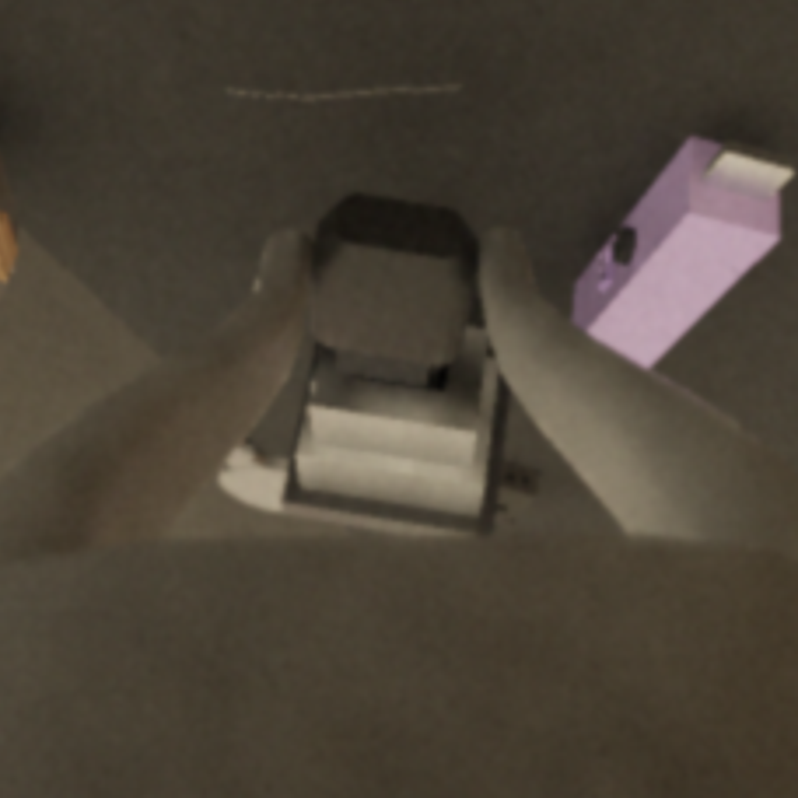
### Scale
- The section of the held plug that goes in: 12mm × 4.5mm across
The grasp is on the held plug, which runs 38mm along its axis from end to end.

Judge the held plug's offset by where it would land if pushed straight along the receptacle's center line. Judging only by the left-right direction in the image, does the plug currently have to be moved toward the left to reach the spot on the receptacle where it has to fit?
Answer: No

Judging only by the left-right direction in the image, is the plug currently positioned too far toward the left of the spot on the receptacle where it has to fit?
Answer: Yes

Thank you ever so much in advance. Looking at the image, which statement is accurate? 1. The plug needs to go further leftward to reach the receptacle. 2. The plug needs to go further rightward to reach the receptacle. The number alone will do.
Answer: 2

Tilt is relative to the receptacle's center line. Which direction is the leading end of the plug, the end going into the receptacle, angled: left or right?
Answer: left

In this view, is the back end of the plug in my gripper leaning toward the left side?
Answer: No

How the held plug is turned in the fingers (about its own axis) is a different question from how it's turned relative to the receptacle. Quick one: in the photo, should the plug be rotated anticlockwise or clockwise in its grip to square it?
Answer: It should be rotated anticlockwise in its grip.

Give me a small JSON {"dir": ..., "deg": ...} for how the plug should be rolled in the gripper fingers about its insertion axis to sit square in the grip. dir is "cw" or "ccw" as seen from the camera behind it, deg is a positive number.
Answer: {"dir": "ccw", "deg": 9}

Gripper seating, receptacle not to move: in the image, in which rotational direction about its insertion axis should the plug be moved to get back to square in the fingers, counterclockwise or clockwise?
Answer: Counterclockwise
